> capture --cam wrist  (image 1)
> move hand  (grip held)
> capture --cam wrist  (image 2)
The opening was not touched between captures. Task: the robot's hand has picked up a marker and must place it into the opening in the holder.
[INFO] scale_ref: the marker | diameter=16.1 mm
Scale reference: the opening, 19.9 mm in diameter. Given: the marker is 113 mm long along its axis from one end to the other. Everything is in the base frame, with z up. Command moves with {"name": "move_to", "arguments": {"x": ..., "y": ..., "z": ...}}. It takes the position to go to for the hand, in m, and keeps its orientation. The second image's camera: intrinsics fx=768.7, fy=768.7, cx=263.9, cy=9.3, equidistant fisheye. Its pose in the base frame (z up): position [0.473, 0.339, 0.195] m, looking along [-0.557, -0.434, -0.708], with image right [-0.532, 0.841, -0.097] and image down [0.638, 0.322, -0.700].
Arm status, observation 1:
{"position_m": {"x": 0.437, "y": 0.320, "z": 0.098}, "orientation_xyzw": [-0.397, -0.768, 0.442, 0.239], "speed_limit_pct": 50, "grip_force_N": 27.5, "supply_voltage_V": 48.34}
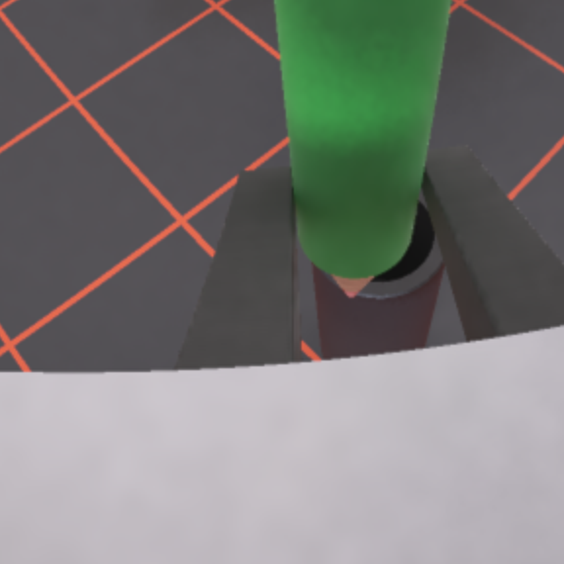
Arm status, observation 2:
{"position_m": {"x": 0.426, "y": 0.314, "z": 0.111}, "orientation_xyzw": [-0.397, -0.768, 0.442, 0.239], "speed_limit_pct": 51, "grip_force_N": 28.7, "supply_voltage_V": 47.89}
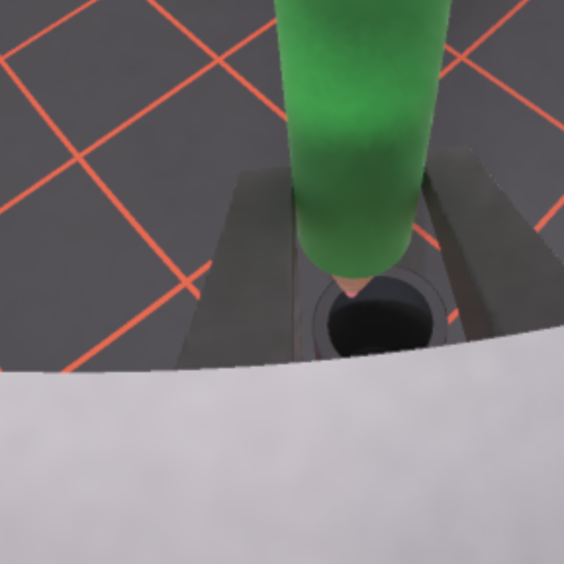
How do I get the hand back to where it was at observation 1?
{"name": "move_to", "arguments": {"x": 0.437, "y": 0.320, "z": 0.098}}
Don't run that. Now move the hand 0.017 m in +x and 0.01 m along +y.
{"name": "move_to", "arguments": {"x": 0.443, "y": 0.324, "z": 0.111}}
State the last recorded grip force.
28.7 N
